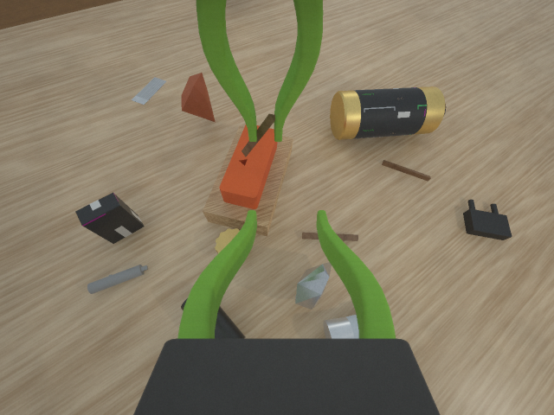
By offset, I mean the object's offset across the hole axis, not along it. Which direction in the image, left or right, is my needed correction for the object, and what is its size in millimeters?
Left, 2.5 mm

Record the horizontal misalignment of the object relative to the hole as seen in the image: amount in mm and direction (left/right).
2.5 mm right

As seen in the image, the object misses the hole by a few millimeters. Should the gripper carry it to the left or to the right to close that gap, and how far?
To the left, 2.5 mm

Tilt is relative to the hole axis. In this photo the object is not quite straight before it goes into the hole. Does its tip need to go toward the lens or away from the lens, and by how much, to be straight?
Toward the lens, 11°

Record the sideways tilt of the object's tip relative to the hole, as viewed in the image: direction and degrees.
Left, 24°

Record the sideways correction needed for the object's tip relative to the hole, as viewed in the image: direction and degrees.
Right, 24°

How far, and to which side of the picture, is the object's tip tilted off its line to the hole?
24° to the left
